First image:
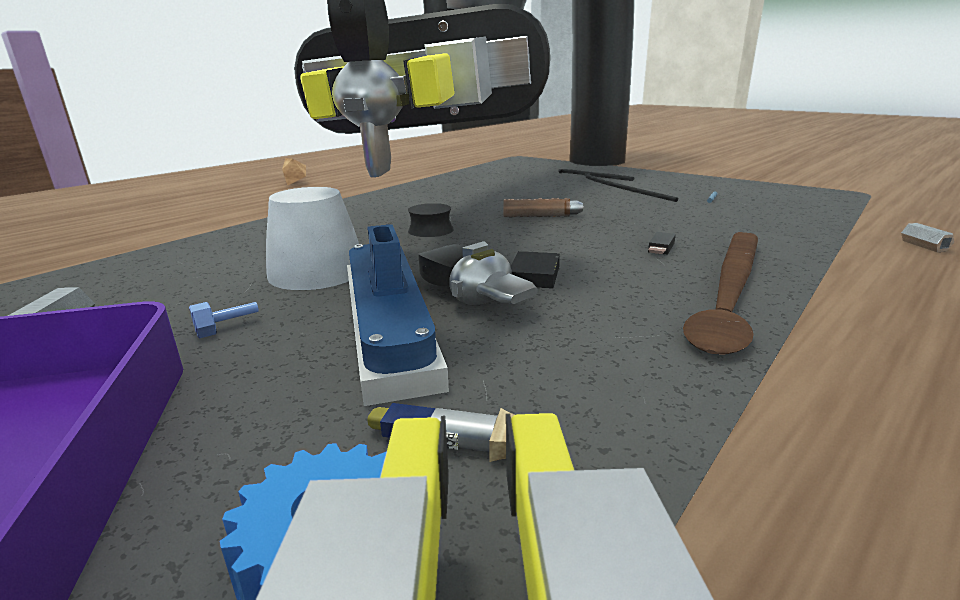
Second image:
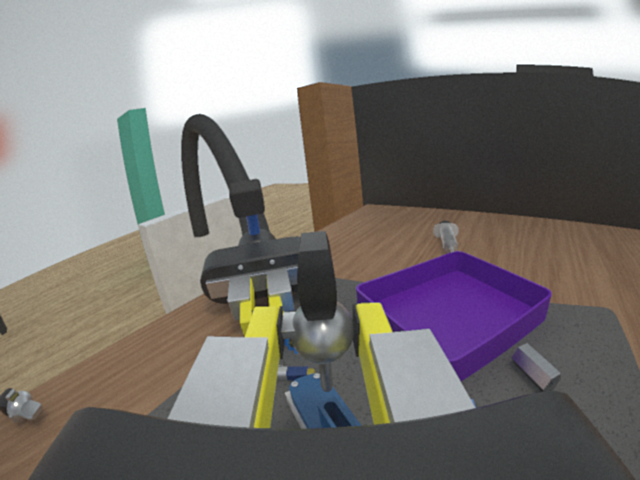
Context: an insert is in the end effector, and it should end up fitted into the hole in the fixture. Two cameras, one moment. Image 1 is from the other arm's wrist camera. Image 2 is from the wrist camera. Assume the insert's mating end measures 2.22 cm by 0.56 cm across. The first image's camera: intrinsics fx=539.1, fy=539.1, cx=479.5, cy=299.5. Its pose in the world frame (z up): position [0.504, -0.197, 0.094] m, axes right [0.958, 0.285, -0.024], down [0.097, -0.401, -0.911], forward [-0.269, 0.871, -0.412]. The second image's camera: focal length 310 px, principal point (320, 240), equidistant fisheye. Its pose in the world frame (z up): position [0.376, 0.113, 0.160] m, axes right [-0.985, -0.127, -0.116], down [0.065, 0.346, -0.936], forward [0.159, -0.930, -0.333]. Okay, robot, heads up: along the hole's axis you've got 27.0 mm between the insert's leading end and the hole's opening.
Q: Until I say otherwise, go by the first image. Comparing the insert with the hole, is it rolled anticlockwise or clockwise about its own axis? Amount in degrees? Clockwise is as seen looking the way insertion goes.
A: clockwise, 23°
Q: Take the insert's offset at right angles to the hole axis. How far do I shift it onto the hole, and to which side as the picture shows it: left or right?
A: 1.6 mm to the left
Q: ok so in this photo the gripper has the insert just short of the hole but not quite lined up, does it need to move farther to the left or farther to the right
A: farther to the left
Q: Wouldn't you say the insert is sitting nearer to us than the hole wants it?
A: Yes
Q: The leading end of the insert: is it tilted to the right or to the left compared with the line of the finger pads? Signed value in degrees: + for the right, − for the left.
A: -3
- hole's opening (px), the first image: (382, 233)
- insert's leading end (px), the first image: (380, 173)
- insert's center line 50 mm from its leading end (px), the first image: (362, 39)
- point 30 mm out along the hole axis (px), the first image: (375, 164)
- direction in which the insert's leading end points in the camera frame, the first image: [0.06, 0.92, 0.40]
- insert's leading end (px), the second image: (326, 379)
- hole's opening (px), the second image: (337, 416)
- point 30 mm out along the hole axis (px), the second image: (331, 378)
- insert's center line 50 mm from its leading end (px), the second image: (318, 290)
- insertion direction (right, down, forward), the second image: [0.12, 0.94, 0.33]
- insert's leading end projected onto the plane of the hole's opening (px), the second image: (331, 412)
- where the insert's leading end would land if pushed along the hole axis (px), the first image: (386, 235)
